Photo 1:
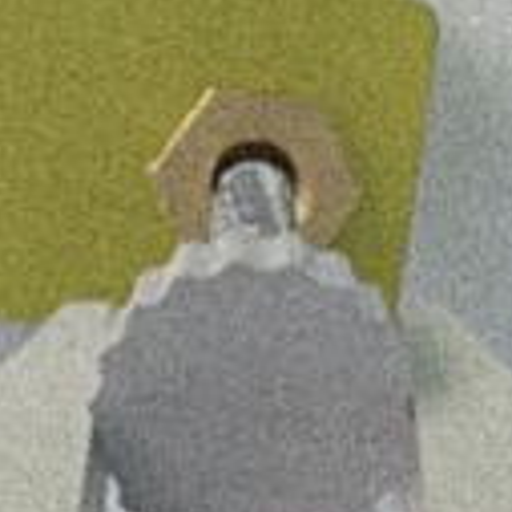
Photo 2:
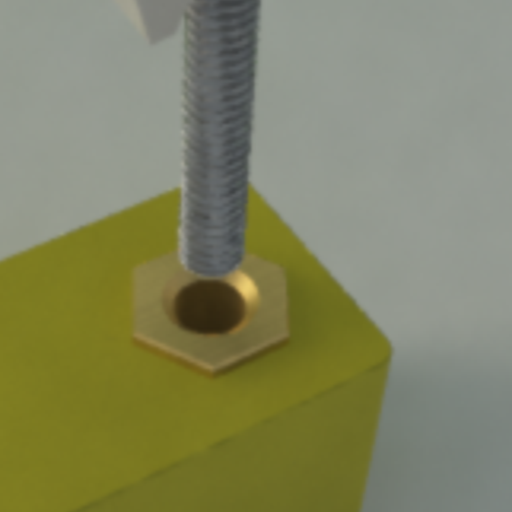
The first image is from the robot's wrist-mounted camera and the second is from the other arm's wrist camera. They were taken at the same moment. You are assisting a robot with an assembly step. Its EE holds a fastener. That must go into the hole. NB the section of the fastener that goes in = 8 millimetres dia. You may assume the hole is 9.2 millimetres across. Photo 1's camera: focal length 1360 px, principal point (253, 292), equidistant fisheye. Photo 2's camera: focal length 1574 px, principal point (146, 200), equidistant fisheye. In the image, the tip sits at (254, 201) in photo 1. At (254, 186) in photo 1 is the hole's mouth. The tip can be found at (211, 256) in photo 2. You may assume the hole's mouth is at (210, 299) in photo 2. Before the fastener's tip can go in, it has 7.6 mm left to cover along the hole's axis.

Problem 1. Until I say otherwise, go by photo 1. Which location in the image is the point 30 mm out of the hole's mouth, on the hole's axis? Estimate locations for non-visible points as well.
(255, 267)
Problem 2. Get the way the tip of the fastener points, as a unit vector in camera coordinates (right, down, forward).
[0.00, -0.29, 0.96]
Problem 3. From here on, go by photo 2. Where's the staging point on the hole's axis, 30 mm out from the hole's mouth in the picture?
(219, 119)
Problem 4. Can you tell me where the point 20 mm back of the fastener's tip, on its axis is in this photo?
(216, 134)
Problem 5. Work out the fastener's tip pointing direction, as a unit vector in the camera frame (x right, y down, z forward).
[0.00, 0.70, 0.71]
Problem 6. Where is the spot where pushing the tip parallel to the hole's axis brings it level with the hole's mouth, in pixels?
(209, 298)
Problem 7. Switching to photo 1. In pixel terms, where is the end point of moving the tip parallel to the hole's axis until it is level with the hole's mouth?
(254, 184)
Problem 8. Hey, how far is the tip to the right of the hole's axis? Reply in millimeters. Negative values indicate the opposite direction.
0
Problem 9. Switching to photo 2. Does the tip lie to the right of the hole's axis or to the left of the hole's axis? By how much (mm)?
0 mm
